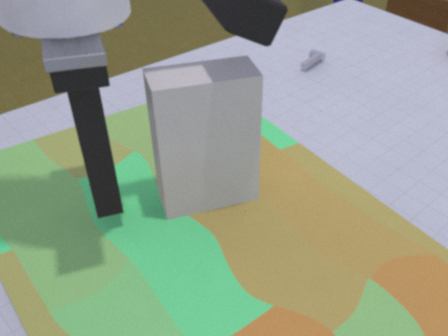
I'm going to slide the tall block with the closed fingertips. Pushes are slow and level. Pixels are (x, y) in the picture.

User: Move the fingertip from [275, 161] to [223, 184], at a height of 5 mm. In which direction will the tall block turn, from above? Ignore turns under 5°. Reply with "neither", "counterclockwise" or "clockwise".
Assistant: neither

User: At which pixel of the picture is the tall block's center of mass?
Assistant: [206, 140]

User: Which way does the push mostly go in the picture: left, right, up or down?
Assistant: left
